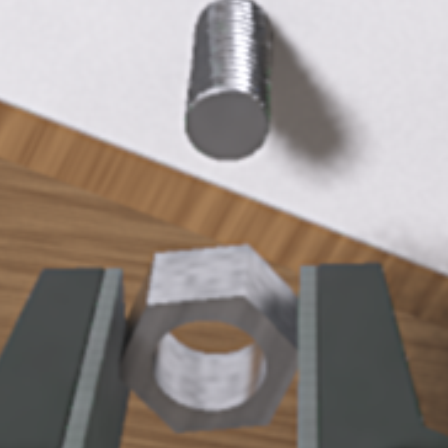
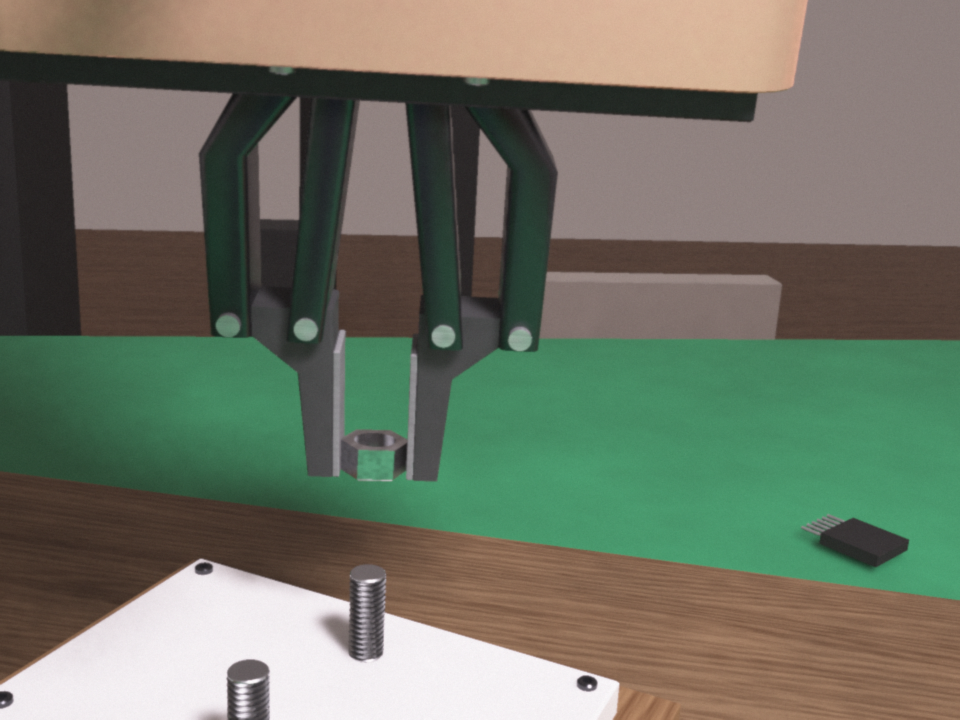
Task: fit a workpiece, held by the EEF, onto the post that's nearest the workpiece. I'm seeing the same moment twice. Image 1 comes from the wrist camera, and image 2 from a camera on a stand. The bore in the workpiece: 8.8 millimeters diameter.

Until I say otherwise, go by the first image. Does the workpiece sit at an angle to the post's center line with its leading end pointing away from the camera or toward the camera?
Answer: Toward
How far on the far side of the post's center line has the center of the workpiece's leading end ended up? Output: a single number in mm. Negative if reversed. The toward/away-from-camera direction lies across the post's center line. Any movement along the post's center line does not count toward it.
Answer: +5
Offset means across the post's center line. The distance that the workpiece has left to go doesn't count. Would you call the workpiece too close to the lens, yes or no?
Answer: No
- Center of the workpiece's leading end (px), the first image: (215, 312)
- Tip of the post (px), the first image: (226, 126)
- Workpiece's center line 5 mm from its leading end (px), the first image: (210, 351)
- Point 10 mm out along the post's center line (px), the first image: (222, 183)
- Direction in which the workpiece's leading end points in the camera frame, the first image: [0.01, -0.50, 0.86]
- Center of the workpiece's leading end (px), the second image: (373, 469)
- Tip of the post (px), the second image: (367, 572)
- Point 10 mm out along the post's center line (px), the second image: (368, 530)
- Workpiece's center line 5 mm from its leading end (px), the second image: (374, 447)
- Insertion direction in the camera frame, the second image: [-0.05, 0.95, 0.30]
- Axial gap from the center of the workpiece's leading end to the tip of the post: 22 mm
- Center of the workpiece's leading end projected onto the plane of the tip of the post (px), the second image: (371, 561)
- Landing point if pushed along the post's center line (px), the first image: (225, 173)
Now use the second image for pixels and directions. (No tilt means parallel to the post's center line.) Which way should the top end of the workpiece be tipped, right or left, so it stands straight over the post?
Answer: It should be tipped left.
